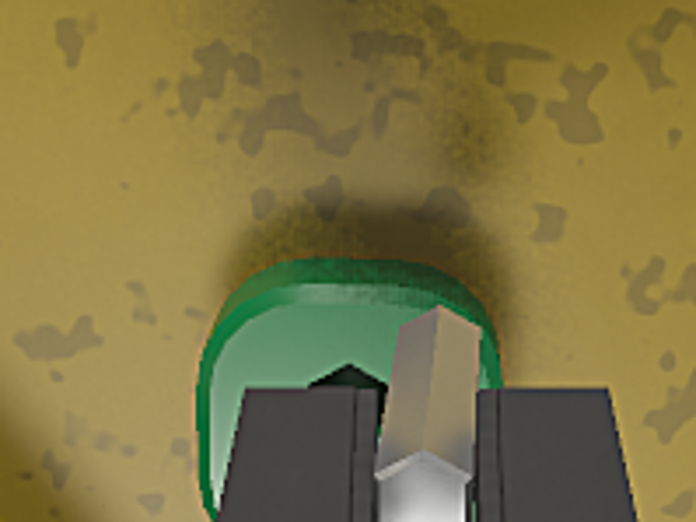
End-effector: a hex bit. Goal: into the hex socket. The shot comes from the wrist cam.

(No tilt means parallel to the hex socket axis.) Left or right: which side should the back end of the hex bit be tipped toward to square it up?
Right
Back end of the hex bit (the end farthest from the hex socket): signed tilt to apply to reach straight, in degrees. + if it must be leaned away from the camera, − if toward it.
-2°
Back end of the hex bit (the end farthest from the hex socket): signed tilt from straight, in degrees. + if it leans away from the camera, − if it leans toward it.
2°
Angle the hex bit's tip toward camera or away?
away
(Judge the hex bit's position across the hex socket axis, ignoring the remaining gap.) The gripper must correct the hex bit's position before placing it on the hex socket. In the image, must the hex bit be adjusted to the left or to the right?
To the left
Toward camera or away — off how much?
9.7 mm toward the camera.
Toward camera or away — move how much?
9.7 mm away from the camera.
